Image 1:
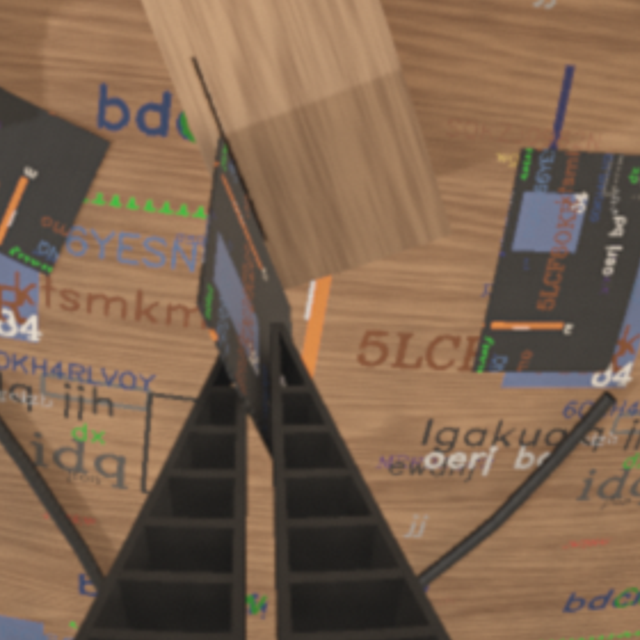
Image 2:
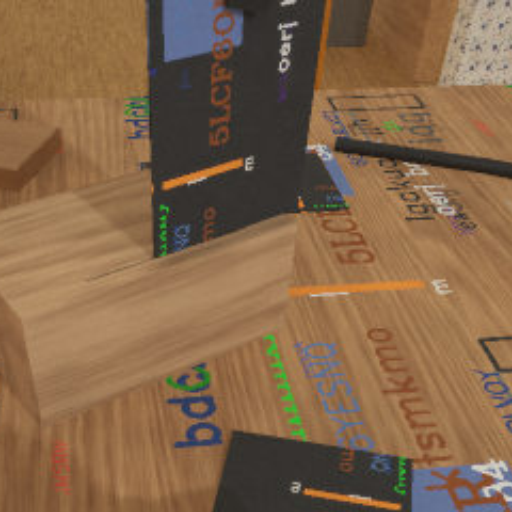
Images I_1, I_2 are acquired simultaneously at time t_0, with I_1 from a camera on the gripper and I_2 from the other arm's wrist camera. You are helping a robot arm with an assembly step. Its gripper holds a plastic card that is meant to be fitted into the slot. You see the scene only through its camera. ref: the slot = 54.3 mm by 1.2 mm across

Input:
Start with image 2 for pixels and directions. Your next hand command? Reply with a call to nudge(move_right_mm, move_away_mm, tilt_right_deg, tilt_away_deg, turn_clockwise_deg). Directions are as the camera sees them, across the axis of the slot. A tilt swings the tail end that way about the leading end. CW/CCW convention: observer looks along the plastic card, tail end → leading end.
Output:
nudge(-18.1, -11.9, 0, 0, 1)
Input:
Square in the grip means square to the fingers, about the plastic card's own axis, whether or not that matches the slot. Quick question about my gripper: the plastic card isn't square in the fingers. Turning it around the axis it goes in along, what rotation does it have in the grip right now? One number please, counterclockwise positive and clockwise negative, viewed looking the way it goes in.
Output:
20°
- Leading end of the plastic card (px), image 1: [255, 225]
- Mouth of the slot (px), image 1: [229, 153]
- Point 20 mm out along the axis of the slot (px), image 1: [227, 182]
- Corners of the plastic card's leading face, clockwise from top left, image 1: [219, 141], [223, 140], [289, 301], [286, 302]
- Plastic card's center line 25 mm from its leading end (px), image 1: [255, 268]
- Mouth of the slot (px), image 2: [168, 251]
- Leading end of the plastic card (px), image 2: [229, 232]
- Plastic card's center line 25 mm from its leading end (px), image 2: [234, 147]
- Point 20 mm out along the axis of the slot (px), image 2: [167, 184]
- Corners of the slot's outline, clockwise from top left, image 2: [89, 277], [238, 226], [241, 228], [91, 279]
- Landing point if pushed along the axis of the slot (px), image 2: [229, 232]
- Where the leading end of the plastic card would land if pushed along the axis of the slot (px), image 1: [255, 225]
